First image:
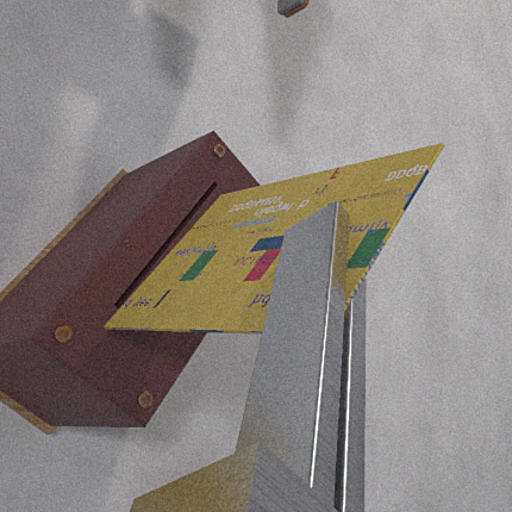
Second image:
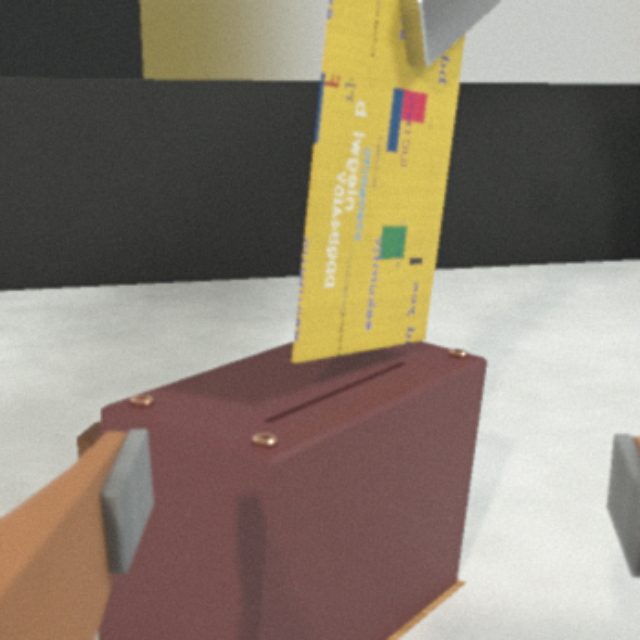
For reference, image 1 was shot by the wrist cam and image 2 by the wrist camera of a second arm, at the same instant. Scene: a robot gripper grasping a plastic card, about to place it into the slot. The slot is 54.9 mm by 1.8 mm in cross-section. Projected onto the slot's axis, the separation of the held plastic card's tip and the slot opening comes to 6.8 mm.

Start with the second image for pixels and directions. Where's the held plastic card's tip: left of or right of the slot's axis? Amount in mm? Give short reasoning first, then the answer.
Leading end at [364, 350], slot at [341, 389]
Gap along the axis ≈ 6.8 mm
Pushed straight in, it lands at [361, 380]
Its miss has a component of 19.0 px right
Scale that way ≈ 4.63 px/mm
Offset = 19.0 / 4.63 = 4.1 mm
Answer: right, 4.1 mm
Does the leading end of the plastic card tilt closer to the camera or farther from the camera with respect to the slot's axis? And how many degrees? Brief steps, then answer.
If it were straight, the plastic card would be seen about 73° from end-on
It's seen about 80° from end-on
Its tail end leans 80 - 73 = 7° farther from the camera, so its leading end points closer to the camera
Answer: closer, 7 degrees
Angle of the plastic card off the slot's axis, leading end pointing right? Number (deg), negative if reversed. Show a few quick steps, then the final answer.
Leading end at [364, 350]
50 mm back along its center line: [392, 113]
If it were straight, that would be at [387, 113]
The difference has a component of 5.3 px right
At about 4.9 px/mm, that's 5.3 / 4.9 = 1.1 mm
Its tail end leans asin(1.1 / 50) = 1° that way, so its leading end points left
Answer: -1
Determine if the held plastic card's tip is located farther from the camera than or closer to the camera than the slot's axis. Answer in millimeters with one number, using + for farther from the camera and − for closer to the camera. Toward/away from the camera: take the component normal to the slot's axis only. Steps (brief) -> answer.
The second image: leading end at [364, 350], slot at [341, 389]
The first image: leading end at [168, 256], slot at [171, 239]
Let g be the gap along the axis, d the offset away from the second image's camera, and s the offset to the right in the second image
s ≈ 4.1 mm
In the second image it looks 8.9 mm out along the axis: 0.95 g + 0.32 d = 8.9
In the first image it looks 4.4 mm across the axis (down is positive): 0.85 d - 0.52 s = 4.4
Solving: g = 6.8 mm, d = 7.7 mm
Answer: 7.7
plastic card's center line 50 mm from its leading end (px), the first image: [277, 242]
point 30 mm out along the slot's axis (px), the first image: [231, 218]
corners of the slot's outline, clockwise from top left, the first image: [213, 181], [217, 185], [119, 307], [114, 303]
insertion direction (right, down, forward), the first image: [-0.76, 0.19, 0.62]
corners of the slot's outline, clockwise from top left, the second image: [264, 420], [400, 362], [406, 364], [271, 422]
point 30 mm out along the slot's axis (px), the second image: [354, 250]
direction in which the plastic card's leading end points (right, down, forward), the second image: [-0.12, 0.96, 0.25]
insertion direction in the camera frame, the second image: [-0.10, 0.93, 0.36]
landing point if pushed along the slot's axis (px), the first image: [155, 259]
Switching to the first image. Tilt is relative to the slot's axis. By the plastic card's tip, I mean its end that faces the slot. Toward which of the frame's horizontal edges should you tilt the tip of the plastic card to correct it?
Toward the bottom edge
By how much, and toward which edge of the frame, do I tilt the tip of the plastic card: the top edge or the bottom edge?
5° toward the bottom edge
